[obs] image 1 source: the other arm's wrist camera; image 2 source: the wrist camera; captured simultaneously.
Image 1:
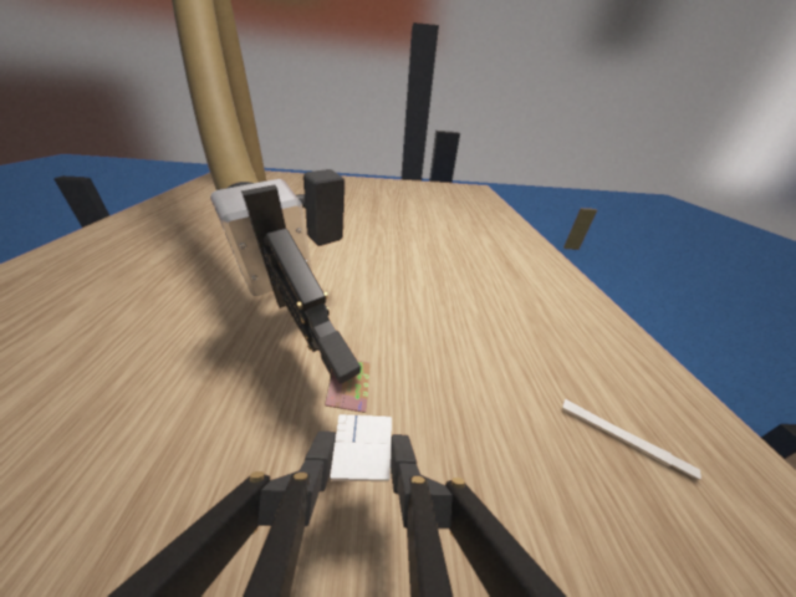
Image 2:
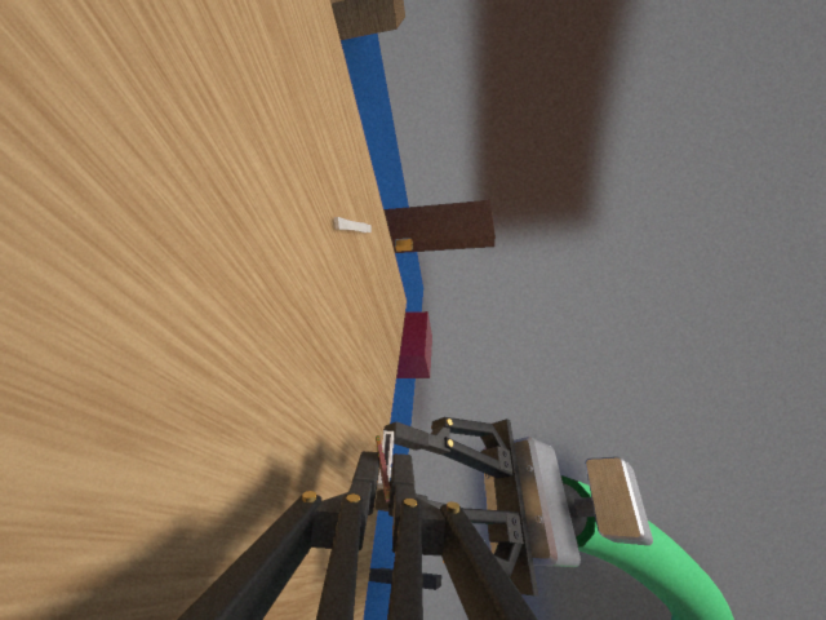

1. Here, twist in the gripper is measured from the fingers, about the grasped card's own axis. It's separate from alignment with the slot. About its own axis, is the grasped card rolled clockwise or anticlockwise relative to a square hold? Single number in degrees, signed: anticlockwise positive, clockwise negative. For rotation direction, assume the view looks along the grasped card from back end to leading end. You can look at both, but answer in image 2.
19
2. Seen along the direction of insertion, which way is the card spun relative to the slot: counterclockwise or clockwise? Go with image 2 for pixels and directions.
It's spun counterclockwise.
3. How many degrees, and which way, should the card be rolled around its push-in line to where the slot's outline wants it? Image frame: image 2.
19° clockwise.
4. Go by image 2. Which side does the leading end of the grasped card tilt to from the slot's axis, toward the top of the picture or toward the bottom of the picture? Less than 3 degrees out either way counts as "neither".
neither
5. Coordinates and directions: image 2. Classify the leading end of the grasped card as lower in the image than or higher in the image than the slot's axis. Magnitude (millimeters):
Lower, 11.4 mm
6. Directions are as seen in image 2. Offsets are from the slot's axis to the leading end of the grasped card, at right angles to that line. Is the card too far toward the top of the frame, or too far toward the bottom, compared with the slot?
Too far toward the bottom
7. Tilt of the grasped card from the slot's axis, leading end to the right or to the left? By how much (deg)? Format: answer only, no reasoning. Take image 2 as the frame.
0 degrees
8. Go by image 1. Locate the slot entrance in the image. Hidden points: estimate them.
(365, 417)
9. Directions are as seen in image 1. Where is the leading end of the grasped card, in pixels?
(345, 409)
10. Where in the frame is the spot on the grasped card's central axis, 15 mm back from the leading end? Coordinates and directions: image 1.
(348, 384)
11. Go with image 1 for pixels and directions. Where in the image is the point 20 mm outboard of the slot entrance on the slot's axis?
(368, 384)
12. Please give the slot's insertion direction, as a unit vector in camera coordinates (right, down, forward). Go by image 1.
[-0.01, 0.75, -0.67]
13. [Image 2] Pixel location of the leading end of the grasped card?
(383, 476)
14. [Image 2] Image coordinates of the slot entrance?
(386, 456)
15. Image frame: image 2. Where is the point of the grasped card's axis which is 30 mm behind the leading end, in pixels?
(382, 462)
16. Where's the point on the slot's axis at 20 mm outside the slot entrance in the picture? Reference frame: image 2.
(386, 445)
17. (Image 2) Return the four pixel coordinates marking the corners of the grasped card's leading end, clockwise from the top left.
(376, 454), (380, 453), (389, 500), (386, 502)
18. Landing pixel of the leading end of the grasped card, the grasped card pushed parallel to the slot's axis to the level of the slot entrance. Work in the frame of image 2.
(383, 478)
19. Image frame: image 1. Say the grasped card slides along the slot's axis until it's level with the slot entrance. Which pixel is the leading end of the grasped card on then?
(344, 417)
